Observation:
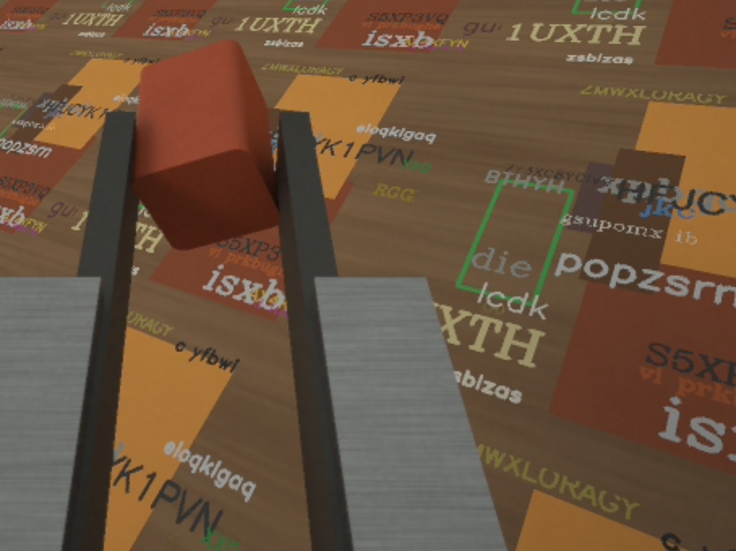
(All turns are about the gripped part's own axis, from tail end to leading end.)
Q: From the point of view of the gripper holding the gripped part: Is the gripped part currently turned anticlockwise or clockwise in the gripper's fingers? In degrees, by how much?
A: 21.3° anticlockwise
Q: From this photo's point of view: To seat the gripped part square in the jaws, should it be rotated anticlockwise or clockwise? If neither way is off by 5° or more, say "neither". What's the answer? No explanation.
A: Clockwise
